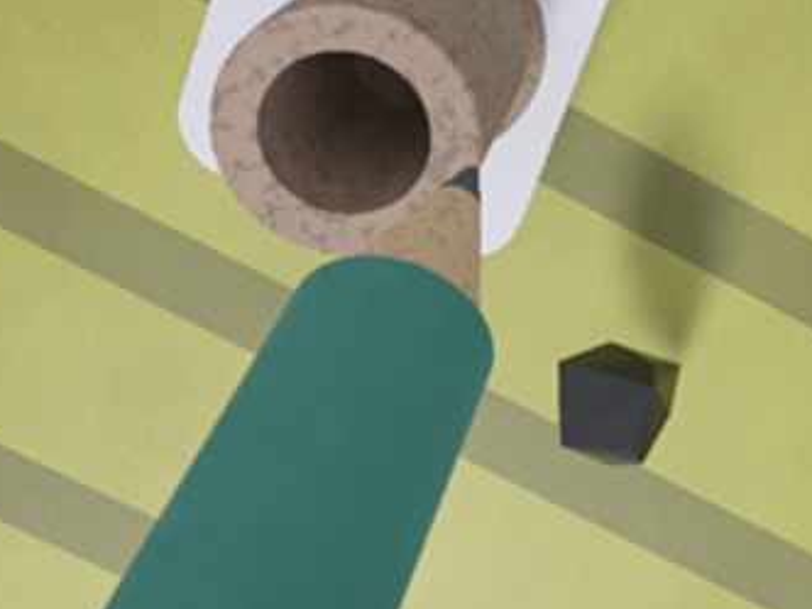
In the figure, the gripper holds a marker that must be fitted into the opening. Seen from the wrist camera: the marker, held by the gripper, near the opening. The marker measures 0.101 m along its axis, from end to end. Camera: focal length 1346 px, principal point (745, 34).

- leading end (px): (472, 172)
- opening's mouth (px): (344, 133)
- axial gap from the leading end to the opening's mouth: 0.0089 m
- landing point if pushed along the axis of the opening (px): (488, 141)
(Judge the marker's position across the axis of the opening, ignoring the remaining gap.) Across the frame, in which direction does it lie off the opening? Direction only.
right
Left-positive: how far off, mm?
-14.6 mm
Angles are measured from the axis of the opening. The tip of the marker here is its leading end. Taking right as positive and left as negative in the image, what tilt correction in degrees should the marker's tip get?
-7°
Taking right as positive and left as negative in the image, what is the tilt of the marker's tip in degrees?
7°
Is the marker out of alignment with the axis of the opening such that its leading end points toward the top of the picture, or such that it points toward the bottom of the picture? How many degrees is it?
up, 15 degrees
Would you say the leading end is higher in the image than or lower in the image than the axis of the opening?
lower
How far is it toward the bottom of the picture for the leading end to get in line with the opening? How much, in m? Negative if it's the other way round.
-0.0008
